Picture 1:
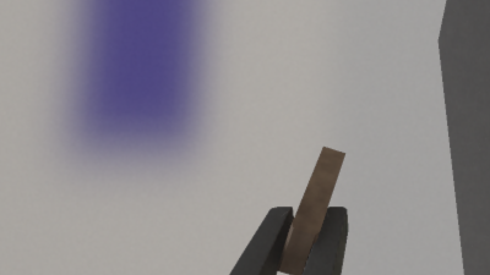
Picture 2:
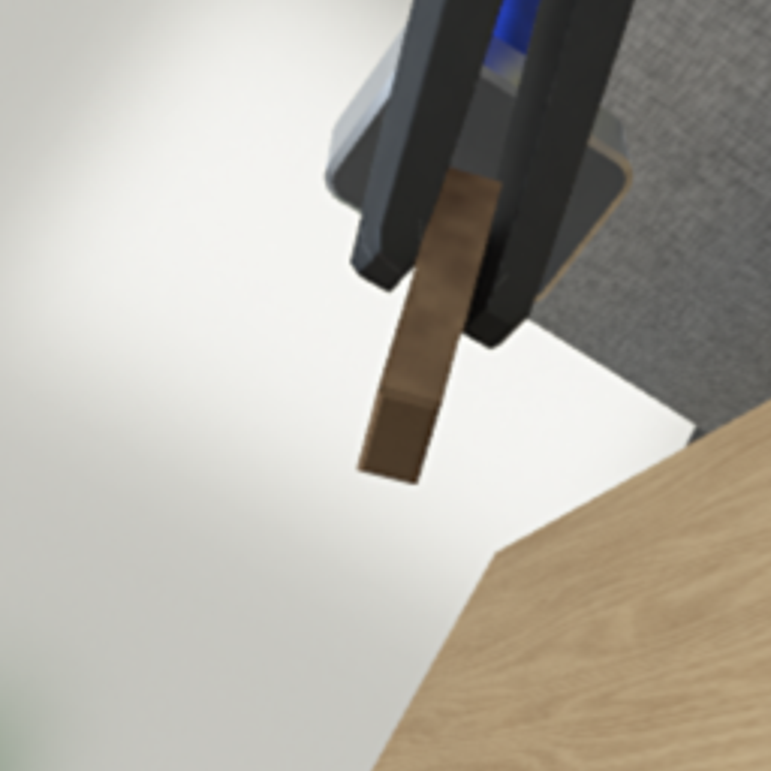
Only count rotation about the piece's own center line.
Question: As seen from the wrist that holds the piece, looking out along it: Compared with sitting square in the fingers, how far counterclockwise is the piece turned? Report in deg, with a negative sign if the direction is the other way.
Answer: -20

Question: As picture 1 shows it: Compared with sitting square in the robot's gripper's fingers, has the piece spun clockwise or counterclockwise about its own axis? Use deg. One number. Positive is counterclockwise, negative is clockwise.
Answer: -20

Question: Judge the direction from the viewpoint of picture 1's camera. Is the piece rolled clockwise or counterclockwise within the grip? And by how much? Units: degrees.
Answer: 20° clockwise

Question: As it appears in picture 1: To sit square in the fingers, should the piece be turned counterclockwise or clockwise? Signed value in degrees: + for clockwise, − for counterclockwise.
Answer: -20
